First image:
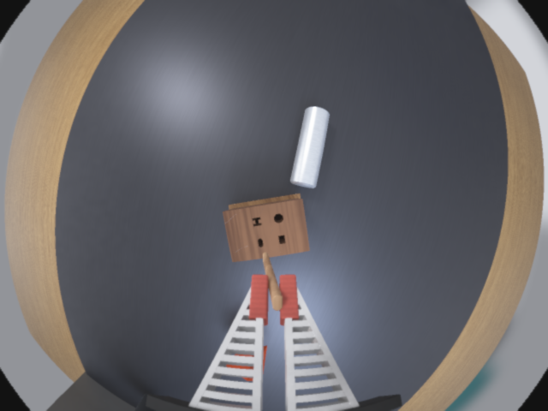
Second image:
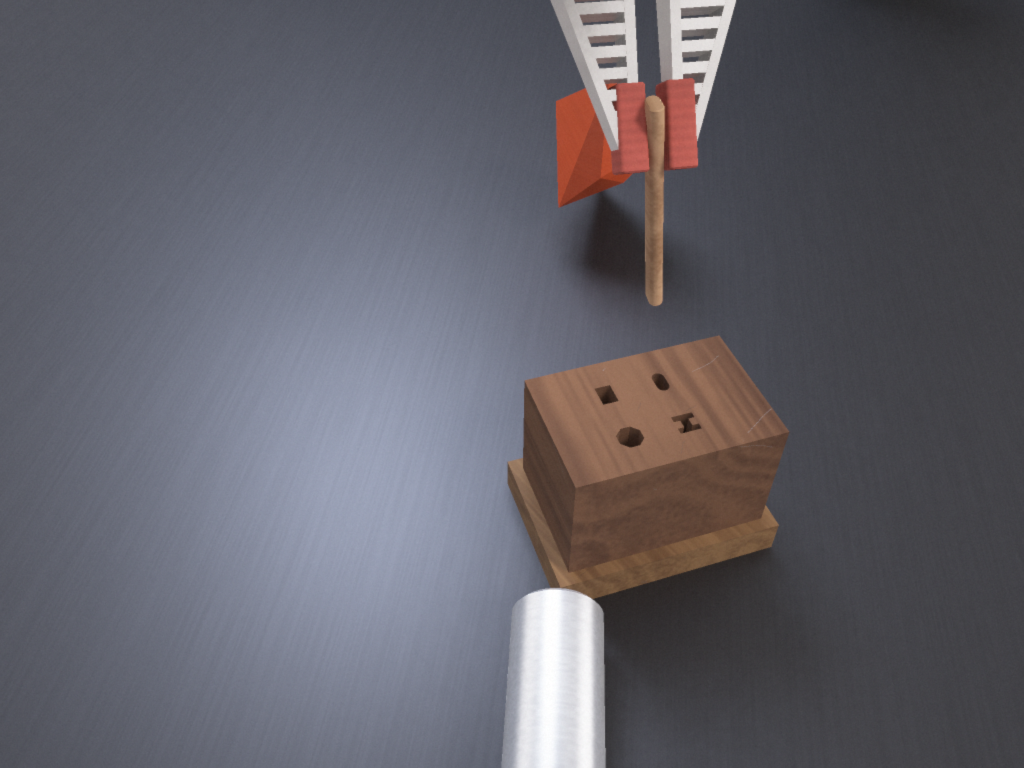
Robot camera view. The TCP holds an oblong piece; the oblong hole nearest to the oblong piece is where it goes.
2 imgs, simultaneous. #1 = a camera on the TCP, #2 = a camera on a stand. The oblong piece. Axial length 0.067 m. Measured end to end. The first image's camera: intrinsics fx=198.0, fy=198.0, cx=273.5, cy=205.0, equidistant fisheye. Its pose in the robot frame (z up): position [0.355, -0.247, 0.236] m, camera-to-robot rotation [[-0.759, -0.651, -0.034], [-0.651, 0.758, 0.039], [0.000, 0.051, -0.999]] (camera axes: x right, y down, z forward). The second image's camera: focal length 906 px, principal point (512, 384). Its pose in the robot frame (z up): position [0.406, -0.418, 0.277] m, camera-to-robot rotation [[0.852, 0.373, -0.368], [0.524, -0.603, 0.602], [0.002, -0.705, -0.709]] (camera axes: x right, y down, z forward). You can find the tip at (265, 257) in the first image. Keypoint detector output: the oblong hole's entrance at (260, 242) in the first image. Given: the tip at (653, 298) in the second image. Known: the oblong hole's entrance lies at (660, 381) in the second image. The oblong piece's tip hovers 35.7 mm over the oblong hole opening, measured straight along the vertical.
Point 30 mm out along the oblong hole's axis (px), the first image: (258, 252)
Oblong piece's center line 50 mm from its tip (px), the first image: (273, 286)
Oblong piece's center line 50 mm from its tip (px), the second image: (654, 160)
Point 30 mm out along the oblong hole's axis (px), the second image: (671, 314)
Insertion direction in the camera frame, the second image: [0.00, 0.71, 0.71]
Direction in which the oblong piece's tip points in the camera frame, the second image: [0.11, 0.68, 0.73]
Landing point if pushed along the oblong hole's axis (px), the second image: (641, 379)
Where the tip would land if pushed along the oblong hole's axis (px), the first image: (267, 245)
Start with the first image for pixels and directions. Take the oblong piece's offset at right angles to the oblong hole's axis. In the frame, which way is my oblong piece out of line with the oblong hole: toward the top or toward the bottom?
bottom
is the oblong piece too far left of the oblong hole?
no
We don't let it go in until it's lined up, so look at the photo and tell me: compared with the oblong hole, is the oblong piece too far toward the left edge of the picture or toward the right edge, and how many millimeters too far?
Toward the right edge, 5.9 mm
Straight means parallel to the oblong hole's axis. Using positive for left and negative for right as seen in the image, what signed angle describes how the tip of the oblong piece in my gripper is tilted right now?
7°
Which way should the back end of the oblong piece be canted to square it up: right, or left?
It should be canted left.
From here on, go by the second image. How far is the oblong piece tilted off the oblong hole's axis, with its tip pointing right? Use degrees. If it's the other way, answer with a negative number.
6
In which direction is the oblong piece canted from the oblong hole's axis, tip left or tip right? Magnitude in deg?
Right, 6 degrees
